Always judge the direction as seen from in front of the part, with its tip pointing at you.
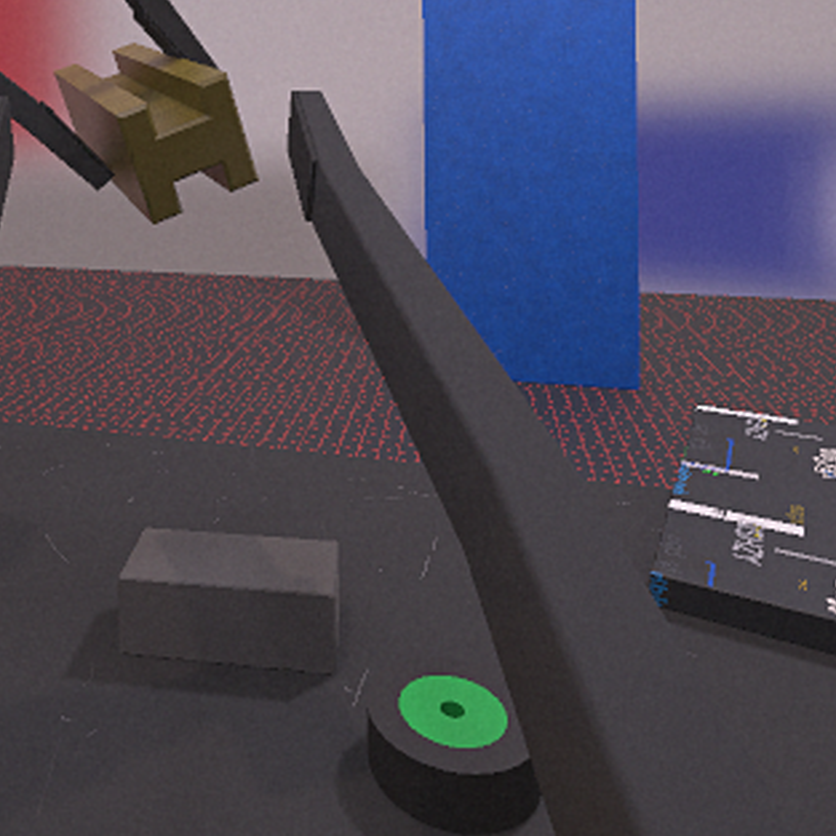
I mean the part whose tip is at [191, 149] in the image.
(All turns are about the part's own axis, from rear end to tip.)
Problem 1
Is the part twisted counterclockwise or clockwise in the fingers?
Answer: clockwise
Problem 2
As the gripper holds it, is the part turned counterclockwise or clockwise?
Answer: clockwise
